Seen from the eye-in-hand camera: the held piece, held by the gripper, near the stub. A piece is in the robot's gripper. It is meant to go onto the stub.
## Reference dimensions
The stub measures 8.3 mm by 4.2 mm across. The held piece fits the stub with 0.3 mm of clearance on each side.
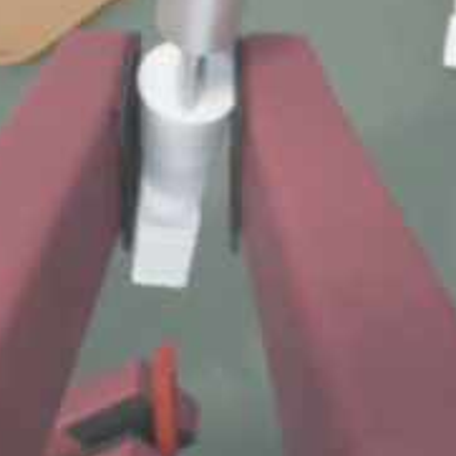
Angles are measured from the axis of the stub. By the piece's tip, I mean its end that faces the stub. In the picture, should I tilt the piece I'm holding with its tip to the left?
No

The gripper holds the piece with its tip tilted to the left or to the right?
The tip is tilted to the left.

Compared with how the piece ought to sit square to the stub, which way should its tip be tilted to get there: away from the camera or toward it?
Toward it

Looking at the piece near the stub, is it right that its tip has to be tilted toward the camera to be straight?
Yes

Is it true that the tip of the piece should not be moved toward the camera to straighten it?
No
